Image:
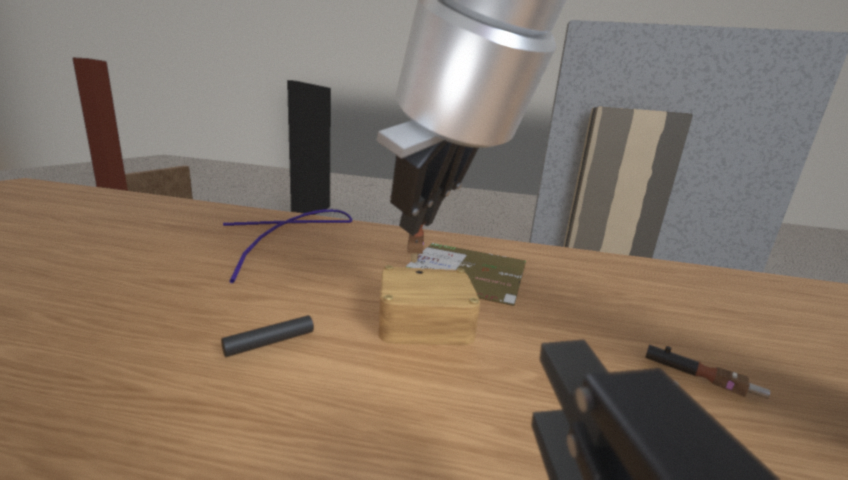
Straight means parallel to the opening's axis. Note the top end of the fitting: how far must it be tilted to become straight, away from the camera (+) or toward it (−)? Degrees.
17.8°

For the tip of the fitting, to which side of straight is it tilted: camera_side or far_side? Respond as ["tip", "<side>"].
["tip", "far_side"]

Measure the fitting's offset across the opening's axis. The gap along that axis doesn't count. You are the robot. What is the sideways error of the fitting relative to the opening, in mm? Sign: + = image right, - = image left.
-5.0 mm

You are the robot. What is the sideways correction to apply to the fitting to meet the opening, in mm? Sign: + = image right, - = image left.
+5.0 mm

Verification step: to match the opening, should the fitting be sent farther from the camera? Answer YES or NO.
YES
